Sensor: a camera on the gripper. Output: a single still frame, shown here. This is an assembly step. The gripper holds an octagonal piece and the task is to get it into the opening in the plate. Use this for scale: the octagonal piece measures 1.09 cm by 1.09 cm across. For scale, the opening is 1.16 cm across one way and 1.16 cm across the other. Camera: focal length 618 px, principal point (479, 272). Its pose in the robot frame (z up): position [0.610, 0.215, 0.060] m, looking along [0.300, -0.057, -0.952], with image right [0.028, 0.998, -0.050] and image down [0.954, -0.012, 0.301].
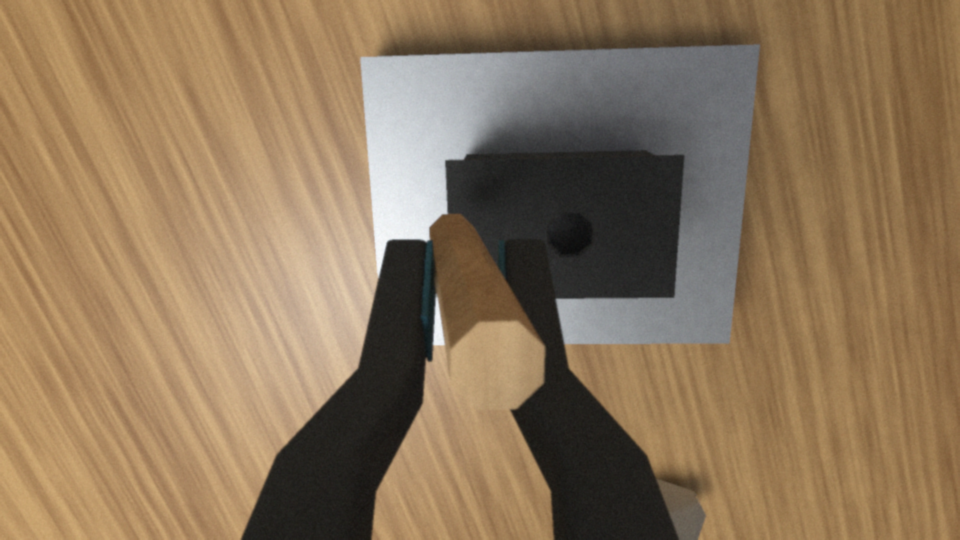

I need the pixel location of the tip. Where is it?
(451, 236)
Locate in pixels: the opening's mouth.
(570, 234)
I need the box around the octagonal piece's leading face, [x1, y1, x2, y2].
[429, 214, 473, 258]
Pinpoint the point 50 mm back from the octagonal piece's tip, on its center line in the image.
(470, 290)
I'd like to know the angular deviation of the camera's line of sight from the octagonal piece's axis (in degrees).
11°
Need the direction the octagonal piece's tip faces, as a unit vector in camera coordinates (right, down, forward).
[-0.11, -0.24, 0.97]
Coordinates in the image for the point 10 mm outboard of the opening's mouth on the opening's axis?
(574, 244)
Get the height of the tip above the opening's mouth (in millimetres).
16.6 mm
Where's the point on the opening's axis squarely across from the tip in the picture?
(576, 251)
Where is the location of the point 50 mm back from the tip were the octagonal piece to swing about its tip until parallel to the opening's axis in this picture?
(424, 308)
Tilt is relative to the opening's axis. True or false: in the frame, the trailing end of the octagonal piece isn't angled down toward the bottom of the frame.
True
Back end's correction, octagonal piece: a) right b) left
b
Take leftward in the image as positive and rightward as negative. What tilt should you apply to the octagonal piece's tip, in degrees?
-9°
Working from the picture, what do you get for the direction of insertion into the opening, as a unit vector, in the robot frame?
[0.00, 0.00, -1.00]
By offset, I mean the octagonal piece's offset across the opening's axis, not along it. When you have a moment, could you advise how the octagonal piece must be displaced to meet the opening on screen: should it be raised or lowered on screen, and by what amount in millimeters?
Lowered, 3.4 mm
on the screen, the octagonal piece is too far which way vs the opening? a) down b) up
b
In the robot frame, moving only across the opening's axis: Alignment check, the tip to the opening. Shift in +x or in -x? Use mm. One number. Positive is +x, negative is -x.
4.3
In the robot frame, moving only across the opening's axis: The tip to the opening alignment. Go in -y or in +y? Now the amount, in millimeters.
+y, 30.7 mm
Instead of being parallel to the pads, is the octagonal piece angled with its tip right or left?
left
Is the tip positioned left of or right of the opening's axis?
left
